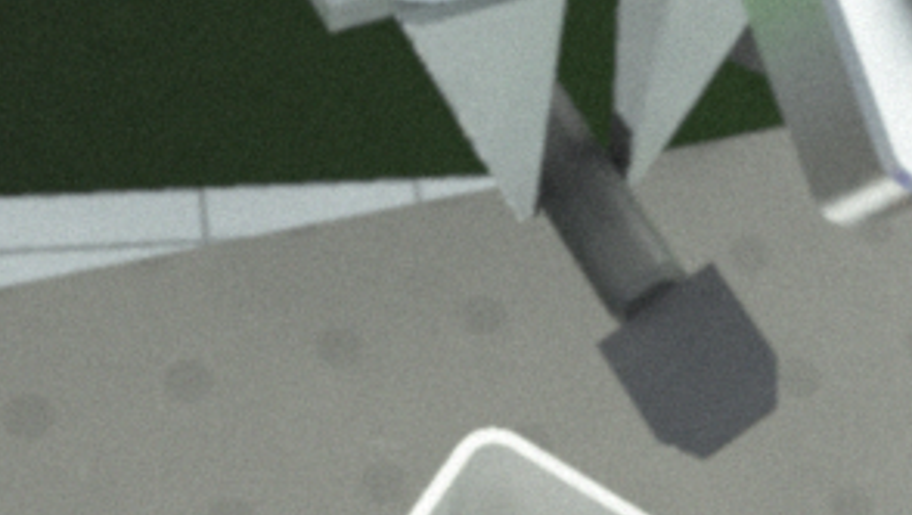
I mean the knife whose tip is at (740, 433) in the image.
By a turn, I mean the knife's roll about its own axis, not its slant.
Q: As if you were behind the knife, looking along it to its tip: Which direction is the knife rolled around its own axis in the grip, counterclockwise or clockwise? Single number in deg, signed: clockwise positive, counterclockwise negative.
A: 30

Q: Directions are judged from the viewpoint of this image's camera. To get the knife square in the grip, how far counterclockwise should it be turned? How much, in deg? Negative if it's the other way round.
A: -30

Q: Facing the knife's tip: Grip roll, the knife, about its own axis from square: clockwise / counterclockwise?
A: Counterclockwise
